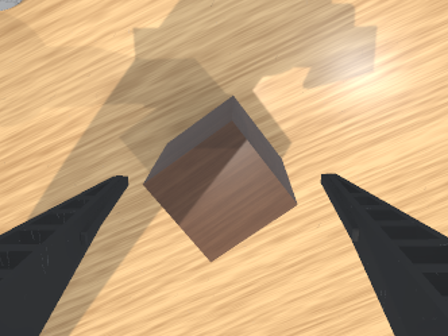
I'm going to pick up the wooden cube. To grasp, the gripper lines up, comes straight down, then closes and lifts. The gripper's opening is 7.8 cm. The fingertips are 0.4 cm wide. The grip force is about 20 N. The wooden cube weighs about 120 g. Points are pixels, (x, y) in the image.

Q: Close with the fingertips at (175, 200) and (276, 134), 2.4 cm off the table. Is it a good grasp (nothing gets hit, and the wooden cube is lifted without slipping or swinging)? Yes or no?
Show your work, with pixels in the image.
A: Way in: clear.
The fingers overlap it by 3.4 cm from their tips.
Width at the pads: 5.7 cm
Once gripped, the pads press on it head-on.
Weight: about 120 g
Center of mass: (223, 169), 0.2 cm horizontally from the middle of where it's gripped
The pads can hold that.
Answer: Yes
